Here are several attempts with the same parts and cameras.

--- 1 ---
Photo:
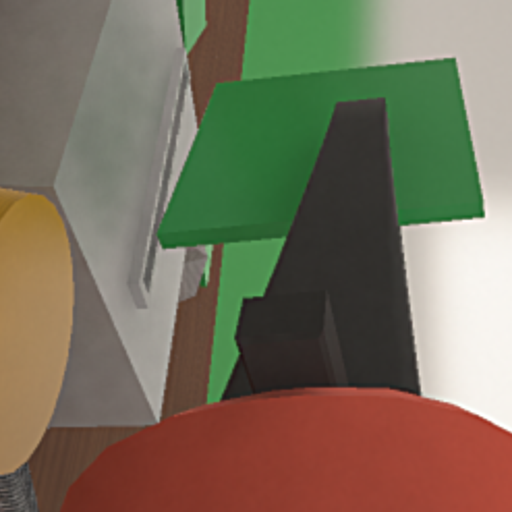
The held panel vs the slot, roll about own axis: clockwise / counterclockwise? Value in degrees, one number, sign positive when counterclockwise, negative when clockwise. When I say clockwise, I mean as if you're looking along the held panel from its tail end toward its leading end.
-17
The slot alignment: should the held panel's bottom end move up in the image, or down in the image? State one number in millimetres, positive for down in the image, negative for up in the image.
3
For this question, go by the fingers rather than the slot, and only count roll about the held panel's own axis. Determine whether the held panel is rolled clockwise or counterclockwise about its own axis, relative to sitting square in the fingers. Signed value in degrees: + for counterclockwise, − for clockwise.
0

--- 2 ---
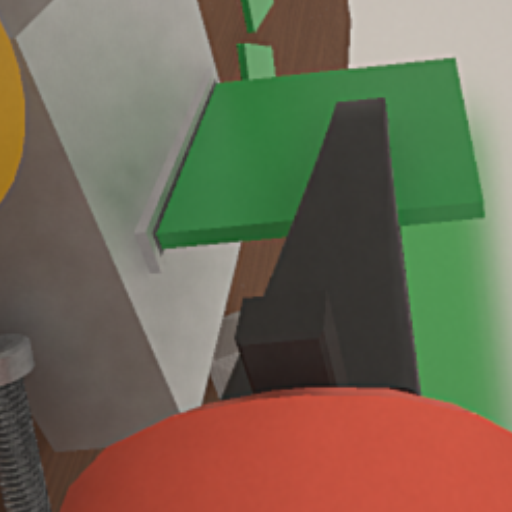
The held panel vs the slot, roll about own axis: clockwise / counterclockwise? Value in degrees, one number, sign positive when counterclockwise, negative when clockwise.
0
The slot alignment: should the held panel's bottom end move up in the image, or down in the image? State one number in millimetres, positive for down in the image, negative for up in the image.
0
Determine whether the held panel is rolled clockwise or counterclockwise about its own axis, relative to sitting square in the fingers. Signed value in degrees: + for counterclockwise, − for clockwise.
0
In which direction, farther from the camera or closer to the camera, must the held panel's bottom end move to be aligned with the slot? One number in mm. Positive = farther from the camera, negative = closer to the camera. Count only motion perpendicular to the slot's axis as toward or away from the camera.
0

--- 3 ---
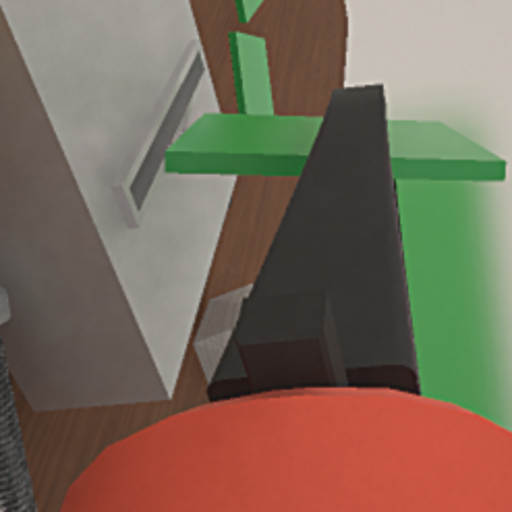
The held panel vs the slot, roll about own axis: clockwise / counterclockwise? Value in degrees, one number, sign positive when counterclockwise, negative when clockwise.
-23
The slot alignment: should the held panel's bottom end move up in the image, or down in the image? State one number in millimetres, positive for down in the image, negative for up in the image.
-5
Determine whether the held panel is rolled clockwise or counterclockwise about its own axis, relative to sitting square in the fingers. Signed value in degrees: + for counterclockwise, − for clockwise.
-23
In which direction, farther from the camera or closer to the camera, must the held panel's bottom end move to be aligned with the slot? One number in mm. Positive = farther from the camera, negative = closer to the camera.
9

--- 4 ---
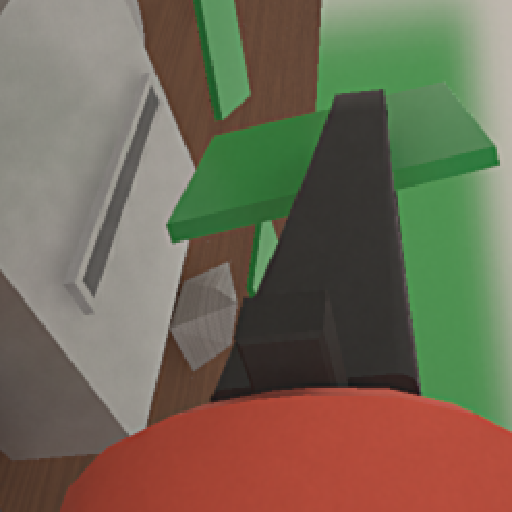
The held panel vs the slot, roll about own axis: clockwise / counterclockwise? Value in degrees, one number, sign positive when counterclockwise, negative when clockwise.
-25
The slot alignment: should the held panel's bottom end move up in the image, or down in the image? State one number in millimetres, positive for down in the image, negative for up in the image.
-2
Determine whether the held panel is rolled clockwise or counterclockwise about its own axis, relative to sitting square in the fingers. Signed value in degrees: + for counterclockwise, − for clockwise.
-16
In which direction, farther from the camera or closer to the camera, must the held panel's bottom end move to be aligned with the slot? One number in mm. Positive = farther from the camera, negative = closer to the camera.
3

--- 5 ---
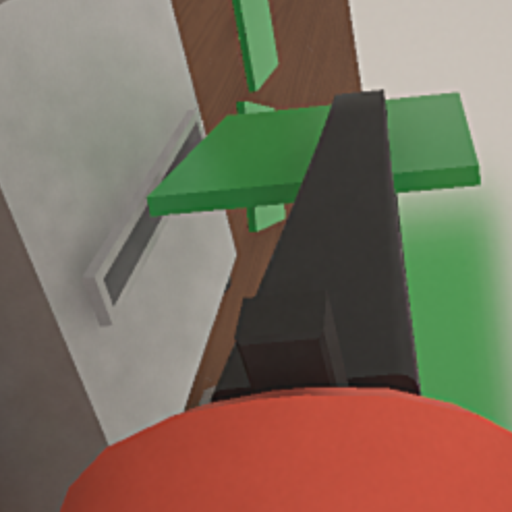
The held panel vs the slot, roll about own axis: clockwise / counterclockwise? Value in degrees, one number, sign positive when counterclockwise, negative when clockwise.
-10
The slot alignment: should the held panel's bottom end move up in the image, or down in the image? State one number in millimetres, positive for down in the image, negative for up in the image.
9
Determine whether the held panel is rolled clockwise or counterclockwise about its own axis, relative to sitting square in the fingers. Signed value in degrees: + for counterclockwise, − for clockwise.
-16
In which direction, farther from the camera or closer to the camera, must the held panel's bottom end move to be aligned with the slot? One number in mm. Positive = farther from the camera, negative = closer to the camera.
-17

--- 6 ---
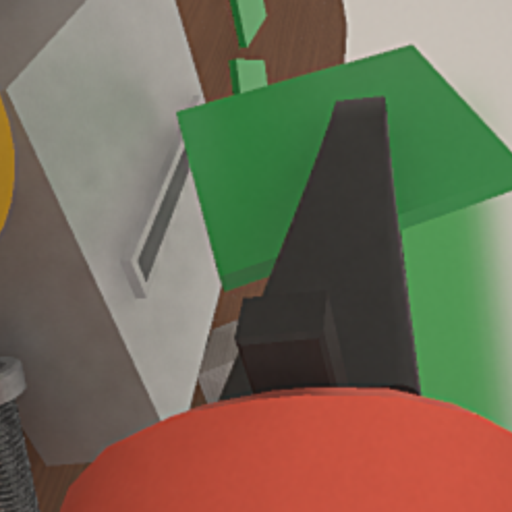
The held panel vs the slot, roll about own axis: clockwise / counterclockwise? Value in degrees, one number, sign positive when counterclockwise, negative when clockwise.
3
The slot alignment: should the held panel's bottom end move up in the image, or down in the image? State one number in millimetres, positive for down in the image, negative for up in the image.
-2
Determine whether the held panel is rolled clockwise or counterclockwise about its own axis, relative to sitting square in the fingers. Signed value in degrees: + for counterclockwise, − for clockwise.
3
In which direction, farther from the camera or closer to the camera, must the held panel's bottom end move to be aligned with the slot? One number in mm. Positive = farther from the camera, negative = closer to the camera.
20

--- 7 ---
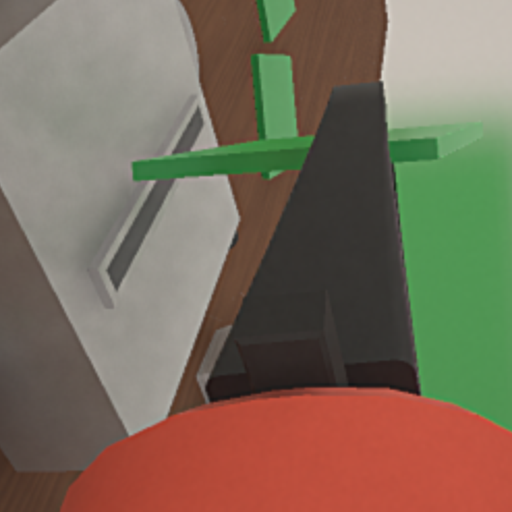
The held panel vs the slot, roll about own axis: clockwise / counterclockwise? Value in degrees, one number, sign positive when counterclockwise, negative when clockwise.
-30
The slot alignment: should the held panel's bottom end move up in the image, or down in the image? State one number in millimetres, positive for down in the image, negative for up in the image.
6
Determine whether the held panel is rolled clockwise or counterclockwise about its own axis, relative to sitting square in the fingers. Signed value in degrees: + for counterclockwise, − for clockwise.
-29
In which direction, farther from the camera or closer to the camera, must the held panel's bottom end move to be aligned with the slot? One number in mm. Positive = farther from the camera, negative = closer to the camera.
-9

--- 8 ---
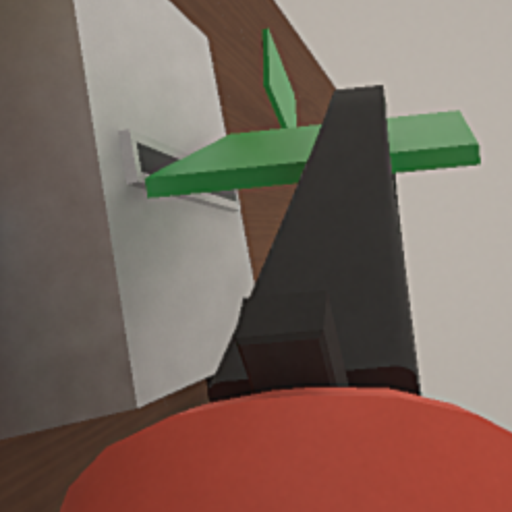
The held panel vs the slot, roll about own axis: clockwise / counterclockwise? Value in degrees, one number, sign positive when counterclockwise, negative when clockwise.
19
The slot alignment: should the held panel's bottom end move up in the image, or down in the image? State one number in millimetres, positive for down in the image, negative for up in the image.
4
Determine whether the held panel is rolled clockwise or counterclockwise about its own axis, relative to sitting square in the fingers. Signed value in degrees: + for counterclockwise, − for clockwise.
-25
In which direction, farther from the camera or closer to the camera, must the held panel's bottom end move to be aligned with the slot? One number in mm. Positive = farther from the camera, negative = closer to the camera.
2
